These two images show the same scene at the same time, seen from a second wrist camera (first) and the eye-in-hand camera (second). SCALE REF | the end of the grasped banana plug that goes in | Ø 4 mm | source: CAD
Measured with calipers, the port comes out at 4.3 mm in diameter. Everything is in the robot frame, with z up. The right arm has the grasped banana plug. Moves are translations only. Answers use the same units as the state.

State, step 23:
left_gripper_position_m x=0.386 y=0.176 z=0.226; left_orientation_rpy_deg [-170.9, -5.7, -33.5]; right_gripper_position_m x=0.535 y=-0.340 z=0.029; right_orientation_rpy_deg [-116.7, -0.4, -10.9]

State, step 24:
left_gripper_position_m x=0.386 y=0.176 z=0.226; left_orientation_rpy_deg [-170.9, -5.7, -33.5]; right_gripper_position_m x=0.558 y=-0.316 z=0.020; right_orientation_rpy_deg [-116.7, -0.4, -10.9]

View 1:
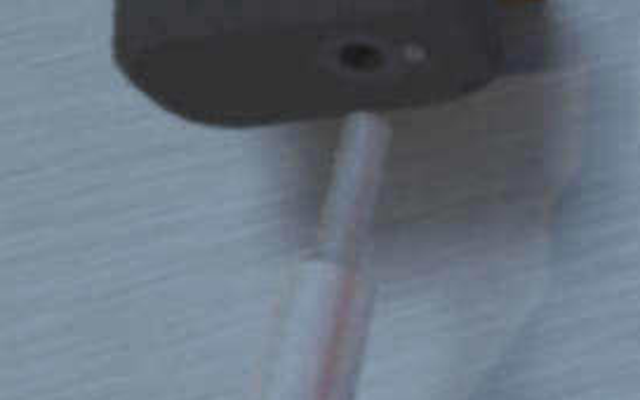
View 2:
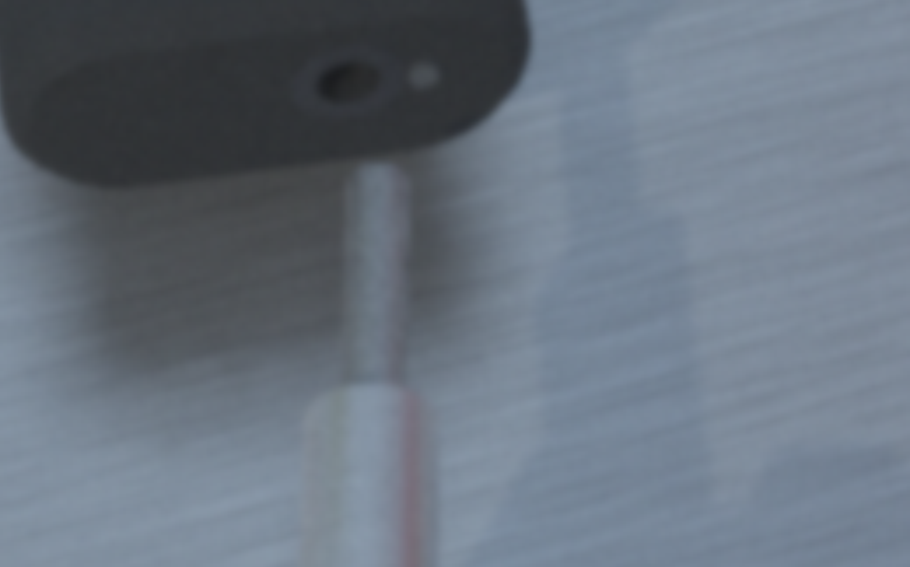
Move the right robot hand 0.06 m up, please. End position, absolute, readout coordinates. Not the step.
x=0.558 y=-0.316 z=0.080
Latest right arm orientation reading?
[-116.7, -0.4, -10.9]
